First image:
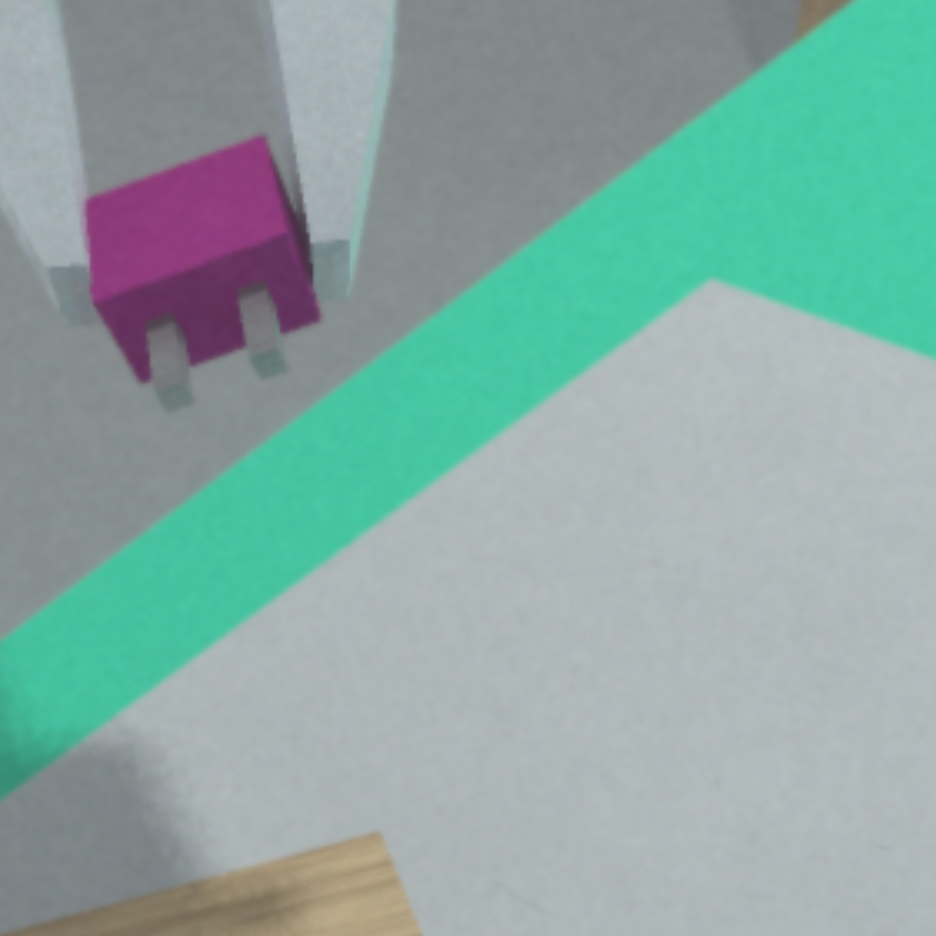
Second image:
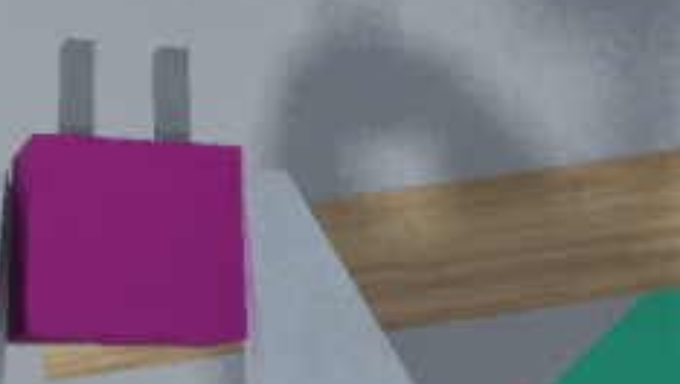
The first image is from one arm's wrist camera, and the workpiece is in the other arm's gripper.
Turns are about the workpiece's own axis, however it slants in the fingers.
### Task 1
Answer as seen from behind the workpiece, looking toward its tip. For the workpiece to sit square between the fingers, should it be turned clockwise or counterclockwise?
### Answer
Counterclockwise
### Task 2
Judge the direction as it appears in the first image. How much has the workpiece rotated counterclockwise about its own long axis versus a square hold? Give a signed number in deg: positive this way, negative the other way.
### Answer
+15
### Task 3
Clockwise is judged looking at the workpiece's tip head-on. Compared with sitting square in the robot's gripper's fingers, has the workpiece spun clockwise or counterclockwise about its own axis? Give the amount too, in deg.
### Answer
15° counterclockwise
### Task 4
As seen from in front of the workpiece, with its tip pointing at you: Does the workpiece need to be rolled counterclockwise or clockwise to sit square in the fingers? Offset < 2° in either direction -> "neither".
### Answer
Clockwise
